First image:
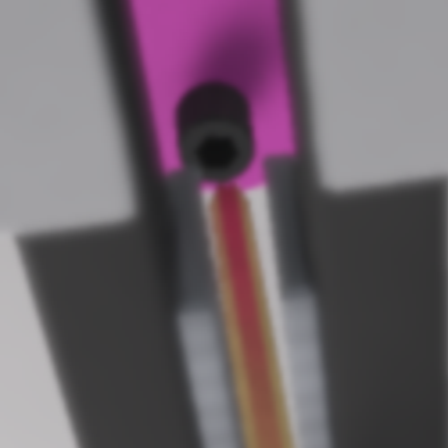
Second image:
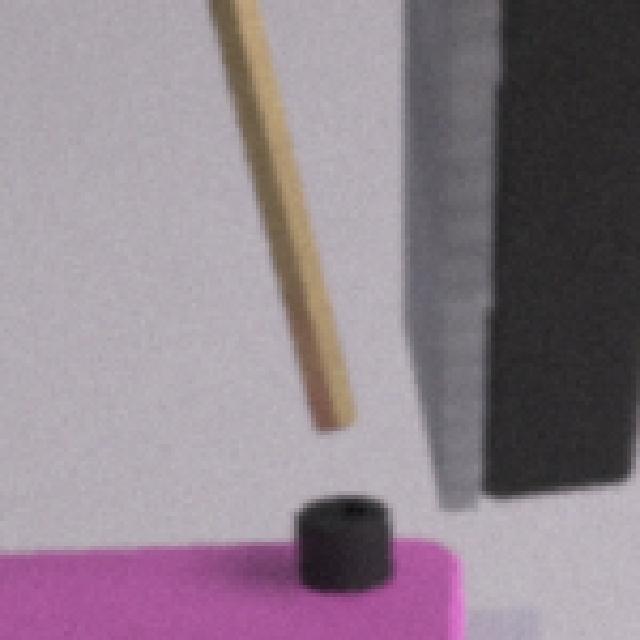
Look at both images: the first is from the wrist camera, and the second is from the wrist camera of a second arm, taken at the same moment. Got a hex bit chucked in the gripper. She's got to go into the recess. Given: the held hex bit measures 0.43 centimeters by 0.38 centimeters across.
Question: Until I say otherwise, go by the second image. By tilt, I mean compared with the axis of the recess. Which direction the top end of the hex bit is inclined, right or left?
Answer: It is inclined to the left.
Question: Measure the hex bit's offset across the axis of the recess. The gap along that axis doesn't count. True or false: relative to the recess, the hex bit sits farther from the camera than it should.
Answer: True
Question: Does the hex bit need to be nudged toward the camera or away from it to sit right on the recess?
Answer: Toward it
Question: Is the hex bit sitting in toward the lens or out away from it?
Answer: out
